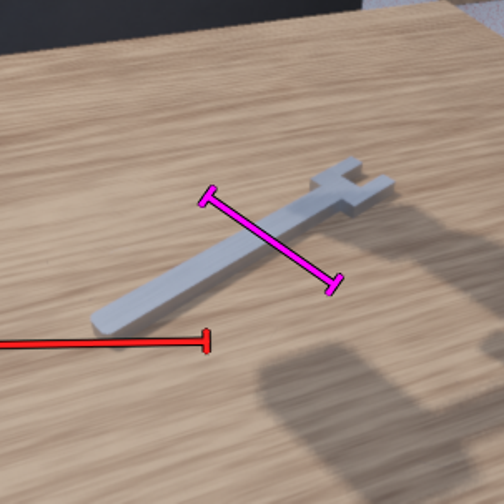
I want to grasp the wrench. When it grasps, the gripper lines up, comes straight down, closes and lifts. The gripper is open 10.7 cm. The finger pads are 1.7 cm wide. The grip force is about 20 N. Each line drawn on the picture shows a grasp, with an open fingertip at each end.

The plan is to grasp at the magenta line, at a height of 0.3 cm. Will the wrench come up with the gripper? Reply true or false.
true
